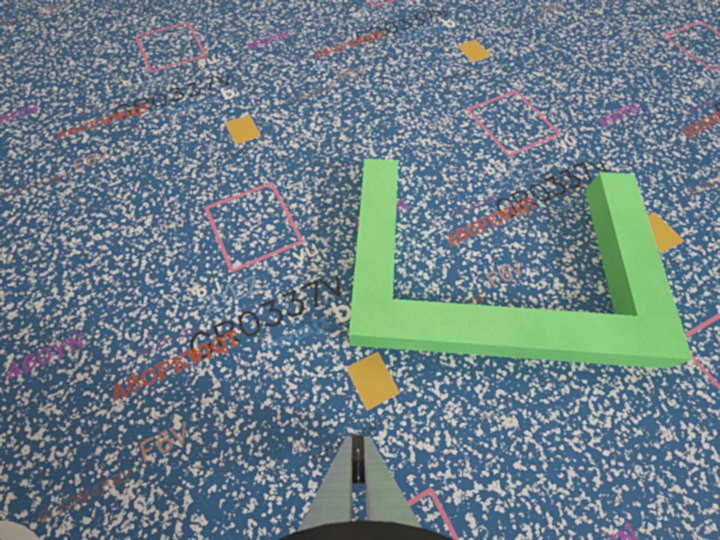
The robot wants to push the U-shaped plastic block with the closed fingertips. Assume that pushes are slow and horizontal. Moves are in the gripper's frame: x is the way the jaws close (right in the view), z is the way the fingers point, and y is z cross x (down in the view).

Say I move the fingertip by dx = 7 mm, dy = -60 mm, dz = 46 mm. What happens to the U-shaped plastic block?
It slides, and turns clockwise by about 20° (seen from above).

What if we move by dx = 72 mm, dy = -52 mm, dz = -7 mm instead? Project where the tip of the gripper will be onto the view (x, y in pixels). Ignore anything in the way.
(580, 305)

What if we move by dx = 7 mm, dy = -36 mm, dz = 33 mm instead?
(372, 320)
